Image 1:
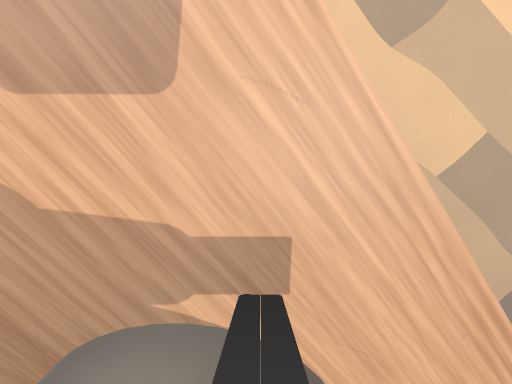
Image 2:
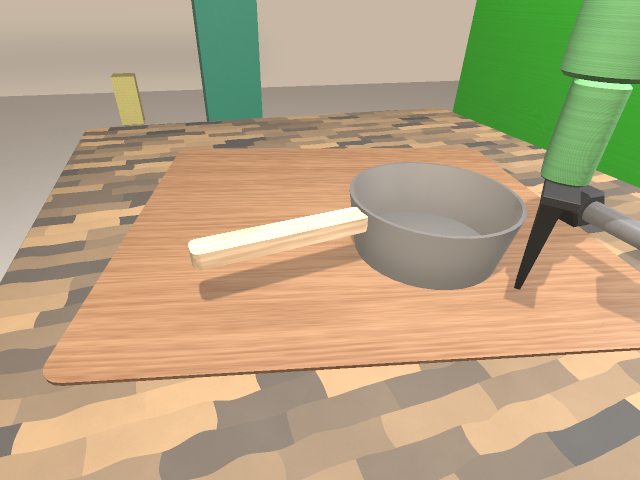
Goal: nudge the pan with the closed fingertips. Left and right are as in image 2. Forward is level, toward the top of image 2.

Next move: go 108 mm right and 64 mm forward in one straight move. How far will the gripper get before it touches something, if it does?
All the way
